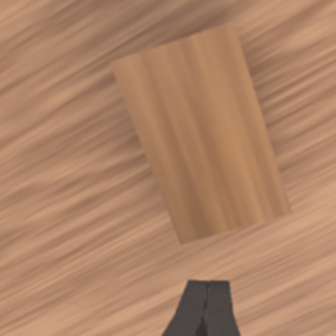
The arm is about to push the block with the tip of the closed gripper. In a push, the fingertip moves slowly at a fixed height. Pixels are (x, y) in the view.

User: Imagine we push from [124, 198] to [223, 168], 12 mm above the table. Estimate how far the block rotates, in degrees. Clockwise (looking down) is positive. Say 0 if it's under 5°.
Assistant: -39
